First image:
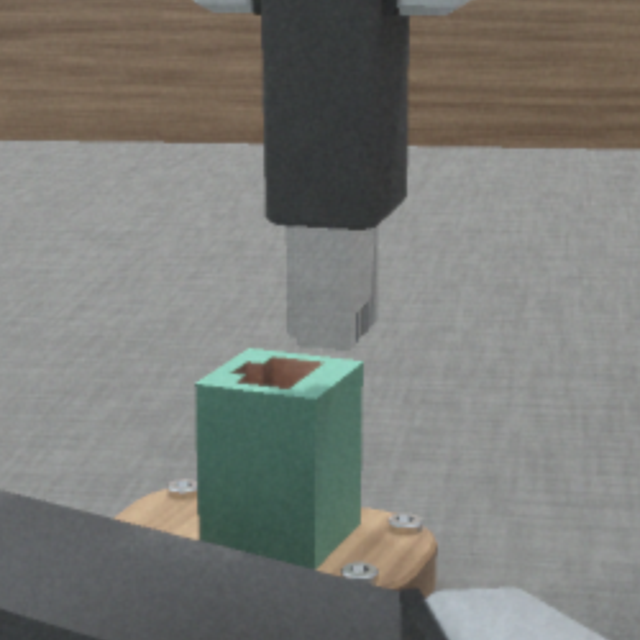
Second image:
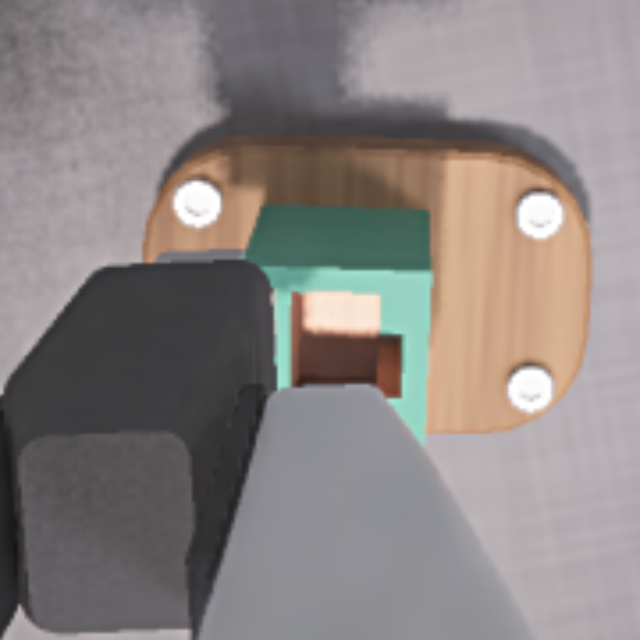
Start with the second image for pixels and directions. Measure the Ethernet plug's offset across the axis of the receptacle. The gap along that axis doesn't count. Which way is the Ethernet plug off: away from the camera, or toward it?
toward

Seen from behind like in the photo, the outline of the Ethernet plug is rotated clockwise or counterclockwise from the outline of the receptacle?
counterclockwise

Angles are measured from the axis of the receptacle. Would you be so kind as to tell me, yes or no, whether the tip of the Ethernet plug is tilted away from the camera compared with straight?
Yes

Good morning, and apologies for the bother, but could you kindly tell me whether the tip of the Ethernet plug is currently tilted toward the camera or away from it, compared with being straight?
Away

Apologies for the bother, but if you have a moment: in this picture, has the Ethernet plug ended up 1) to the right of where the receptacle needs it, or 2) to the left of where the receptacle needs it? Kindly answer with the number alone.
2

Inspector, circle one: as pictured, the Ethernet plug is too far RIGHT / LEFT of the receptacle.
Left

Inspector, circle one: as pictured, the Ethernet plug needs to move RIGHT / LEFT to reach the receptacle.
Right
